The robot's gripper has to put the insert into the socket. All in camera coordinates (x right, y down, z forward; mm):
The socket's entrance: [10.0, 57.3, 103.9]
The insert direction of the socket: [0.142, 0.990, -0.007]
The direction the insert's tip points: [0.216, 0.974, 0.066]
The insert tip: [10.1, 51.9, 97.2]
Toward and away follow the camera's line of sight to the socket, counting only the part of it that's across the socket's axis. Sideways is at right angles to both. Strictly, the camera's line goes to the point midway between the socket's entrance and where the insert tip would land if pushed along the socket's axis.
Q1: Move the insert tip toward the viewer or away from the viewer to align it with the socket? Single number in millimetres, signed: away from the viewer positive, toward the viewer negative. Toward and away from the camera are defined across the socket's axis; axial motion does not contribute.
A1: 6.7

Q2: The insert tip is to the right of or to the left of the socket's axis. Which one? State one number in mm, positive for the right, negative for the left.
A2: 1.0

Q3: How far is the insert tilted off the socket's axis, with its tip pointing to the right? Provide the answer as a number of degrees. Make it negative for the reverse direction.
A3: 4

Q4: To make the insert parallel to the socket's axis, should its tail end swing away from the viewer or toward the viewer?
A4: away
